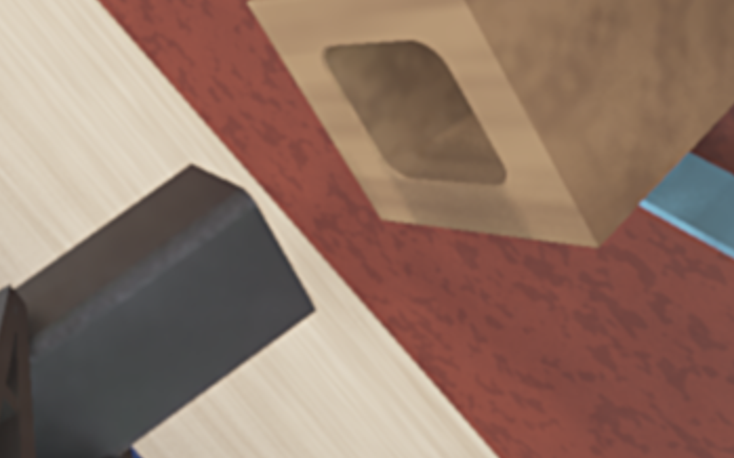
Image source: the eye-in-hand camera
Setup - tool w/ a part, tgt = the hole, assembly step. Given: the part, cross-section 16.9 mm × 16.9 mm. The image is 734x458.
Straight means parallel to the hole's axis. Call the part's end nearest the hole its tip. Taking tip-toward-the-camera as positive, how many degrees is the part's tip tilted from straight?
8 degrees
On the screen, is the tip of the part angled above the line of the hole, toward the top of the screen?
No
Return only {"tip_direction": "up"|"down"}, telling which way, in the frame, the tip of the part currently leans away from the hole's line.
{"tip_direction": "down"}
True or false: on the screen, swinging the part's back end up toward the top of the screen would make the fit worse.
True
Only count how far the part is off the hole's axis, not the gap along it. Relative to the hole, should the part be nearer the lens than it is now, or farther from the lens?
Nearer
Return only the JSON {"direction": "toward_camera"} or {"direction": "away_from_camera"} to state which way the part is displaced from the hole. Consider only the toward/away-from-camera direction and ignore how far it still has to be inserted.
{"direction": "away_from_camera"}
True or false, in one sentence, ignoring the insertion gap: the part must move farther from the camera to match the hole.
False, it must not move farther from the camera.
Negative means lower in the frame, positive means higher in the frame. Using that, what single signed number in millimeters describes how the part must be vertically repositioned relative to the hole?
-2.6 mm
